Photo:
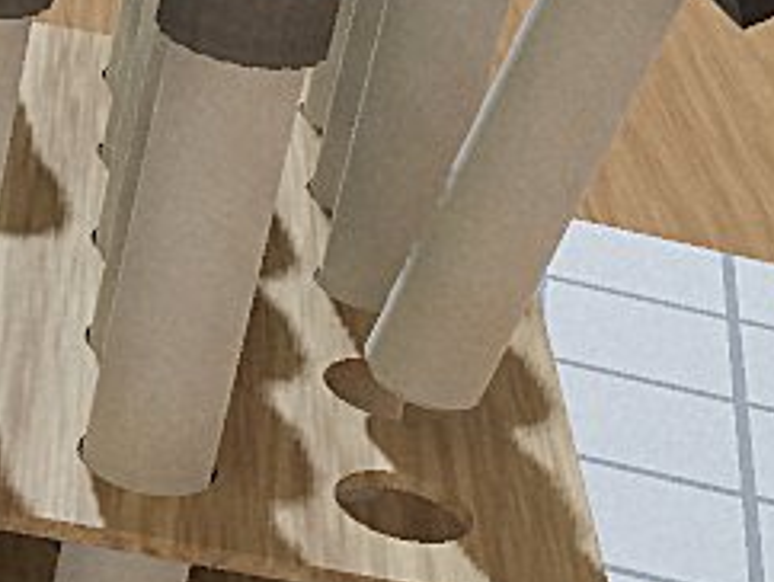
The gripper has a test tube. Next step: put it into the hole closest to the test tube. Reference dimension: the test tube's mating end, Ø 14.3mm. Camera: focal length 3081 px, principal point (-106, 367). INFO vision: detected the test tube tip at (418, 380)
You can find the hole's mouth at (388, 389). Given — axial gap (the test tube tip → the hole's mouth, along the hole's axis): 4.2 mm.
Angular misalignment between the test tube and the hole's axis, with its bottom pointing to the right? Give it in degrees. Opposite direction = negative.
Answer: -11
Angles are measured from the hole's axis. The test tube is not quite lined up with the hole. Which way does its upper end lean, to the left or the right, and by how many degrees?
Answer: To the right, 11°
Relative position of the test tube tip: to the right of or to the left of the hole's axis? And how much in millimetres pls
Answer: 3.1 mm right
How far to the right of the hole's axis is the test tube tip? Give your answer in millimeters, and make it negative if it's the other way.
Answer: 3.1
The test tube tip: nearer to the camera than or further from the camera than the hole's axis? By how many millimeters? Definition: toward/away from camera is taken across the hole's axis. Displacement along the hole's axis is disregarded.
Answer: 4.7 mm nearer
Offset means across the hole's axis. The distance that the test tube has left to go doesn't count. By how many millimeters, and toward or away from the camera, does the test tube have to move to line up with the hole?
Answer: 4.7 mm away from the camera.
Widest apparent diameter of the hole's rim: 133 px
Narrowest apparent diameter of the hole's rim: 56 px
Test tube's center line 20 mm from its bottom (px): (492, 233)
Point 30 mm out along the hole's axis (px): (449, 153)
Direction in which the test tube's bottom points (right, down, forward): [-0.33, 0.82, 0.47]
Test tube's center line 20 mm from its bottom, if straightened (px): (460, 223)
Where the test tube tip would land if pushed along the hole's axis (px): (409, 412)
